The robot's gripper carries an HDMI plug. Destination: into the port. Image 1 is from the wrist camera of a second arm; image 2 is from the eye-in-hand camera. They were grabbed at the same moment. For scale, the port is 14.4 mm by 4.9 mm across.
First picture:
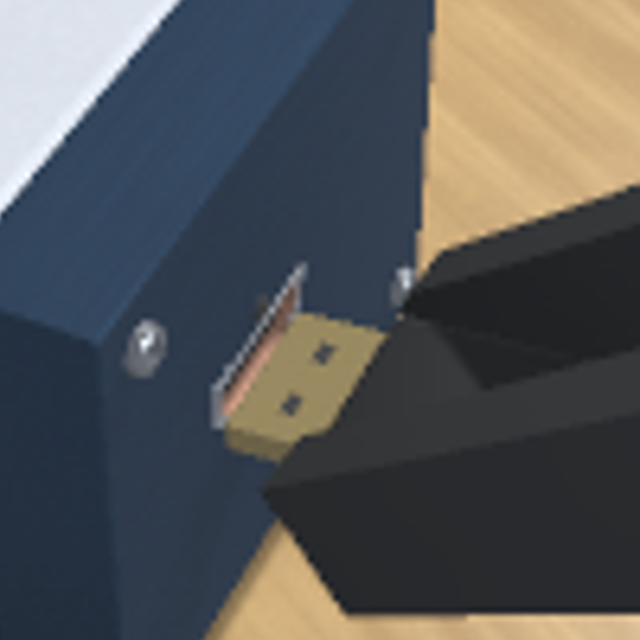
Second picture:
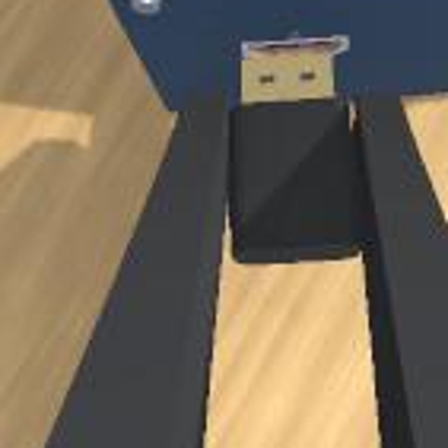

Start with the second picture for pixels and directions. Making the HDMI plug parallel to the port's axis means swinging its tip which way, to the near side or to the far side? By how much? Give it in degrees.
Near side, 7°
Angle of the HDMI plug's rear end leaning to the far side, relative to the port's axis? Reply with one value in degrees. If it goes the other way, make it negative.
-7
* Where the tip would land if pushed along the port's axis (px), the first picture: (251, 381)
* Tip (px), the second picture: (286, 61)
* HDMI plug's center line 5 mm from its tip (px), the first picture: (318, 400)
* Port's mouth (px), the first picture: (259, 354)
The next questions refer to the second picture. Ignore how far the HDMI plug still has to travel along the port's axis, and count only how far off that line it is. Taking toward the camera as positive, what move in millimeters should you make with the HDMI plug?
1.9 mm
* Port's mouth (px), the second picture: (295, 49)
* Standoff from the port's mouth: 1.1 mm
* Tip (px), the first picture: (264, 385)
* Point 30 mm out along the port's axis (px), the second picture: (308, 238)
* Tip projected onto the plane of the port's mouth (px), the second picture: (286, 55)
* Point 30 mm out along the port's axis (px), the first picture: (605, 471)
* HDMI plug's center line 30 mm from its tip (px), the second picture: (296, 244)
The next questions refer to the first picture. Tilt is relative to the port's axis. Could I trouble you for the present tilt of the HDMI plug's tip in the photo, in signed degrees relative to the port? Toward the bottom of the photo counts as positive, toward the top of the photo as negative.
+4°
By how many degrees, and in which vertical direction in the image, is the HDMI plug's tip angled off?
4° down
